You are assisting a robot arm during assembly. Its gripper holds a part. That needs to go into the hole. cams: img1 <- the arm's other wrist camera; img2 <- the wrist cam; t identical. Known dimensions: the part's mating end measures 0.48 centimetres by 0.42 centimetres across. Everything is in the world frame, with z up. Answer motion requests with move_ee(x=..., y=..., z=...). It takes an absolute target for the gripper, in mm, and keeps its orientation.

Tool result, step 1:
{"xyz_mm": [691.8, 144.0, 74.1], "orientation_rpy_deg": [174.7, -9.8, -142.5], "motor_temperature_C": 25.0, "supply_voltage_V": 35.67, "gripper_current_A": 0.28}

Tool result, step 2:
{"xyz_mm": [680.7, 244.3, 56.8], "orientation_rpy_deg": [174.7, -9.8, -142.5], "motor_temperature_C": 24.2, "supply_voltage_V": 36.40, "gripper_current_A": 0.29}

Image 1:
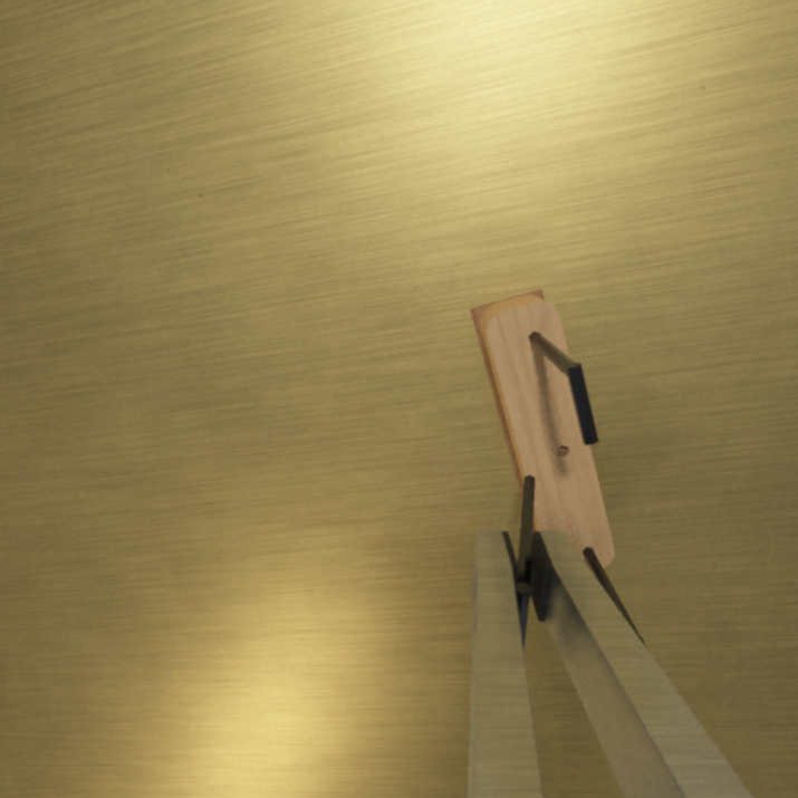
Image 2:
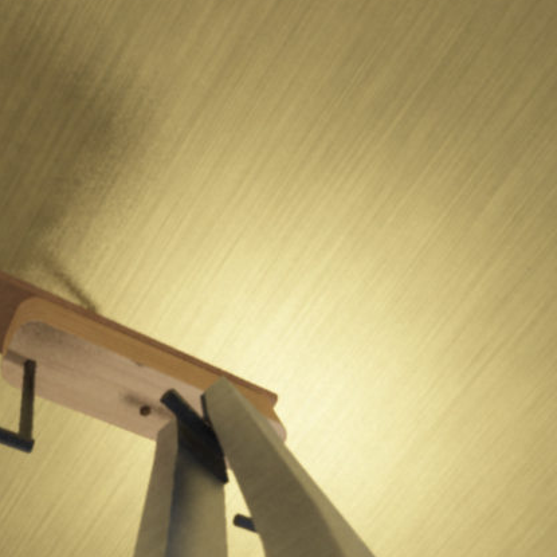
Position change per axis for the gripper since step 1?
[-11.1, 100.3, -17.3]
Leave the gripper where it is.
move_ee(x=680.7, y=244.3, z=56.8)
